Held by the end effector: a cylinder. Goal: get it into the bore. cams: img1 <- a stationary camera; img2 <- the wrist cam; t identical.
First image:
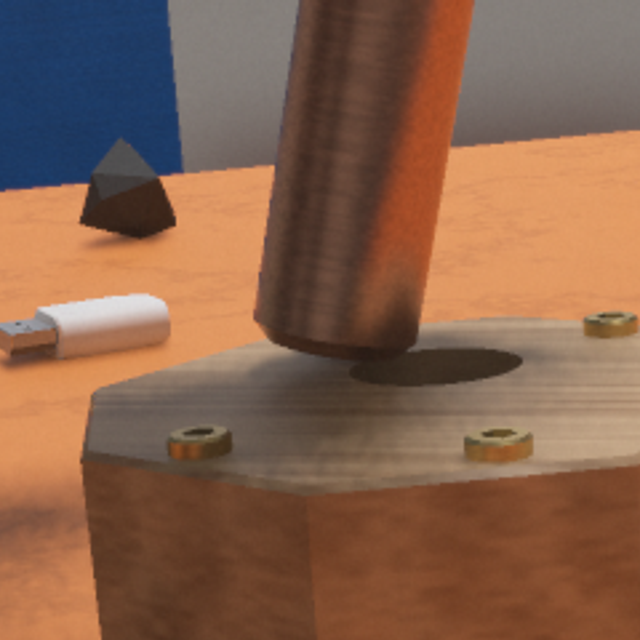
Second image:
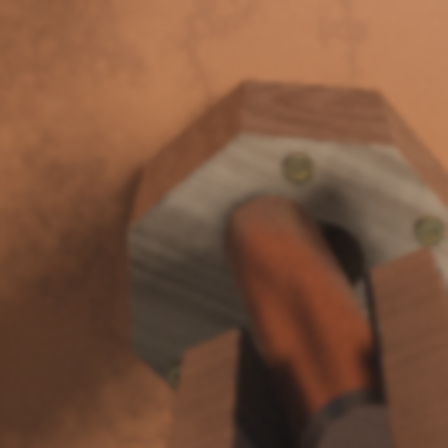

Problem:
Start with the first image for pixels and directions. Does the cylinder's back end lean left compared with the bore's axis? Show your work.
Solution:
Tip at [332, 347]
30 mm back along its center line: [378, 53]
If it were straight, that would be at [310, 51]
The difference has a component of 67.2 px right
At about 9.97 px/mm, that's 67.2 / 9.97 = 6.7 mm
Its back end leans asin(6.7 / 30) = 13° that way, so its tip points left
=> no
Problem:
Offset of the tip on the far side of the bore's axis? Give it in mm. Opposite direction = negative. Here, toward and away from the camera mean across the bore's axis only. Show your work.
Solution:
The first image: tip at [332, 347], bore at [435, 366]
The second image: tip at [266, 234], bore at [317, 263]
Let g be the gap along the axis, d the offset away from the first image's camera, and s the offset to the right in the first image
s ≈ -10.5 mm
In the first image it looks 2.7 mm out along the axis: 0.98 g + 0.21 d + 0.01 s = 2.7
In the second image it looks -5.9 mm out along the axis: 0.49 g - 0.85 d + 0.21 s = -5.9
Solving: g = 1.7 mm, d = 5.3 mm
=> +5.3
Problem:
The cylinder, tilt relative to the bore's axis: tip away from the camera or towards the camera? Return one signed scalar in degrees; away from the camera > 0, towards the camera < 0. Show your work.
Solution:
If it were straight, the cylinder would be seen about 79° from end-on
It's seen about 81° from end-on
Its back end leans 81 - 79 = 2° away from the camera, so its tip points towards the camera
=> -2
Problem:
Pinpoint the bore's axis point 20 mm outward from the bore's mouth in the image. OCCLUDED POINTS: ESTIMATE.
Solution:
[424, 168]
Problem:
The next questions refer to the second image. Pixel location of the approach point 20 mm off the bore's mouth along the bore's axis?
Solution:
[321, 321]
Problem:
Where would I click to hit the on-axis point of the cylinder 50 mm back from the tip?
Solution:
[342, 394]
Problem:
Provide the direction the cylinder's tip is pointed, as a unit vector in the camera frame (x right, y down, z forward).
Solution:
[-0.18, -0.52, 0.83]
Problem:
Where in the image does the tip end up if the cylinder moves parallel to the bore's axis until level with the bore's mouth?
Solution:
[266, 230]
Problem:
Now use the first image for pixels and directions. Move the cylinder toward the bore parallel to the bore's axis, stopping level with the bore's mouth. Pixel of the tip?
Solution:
[333, 363]
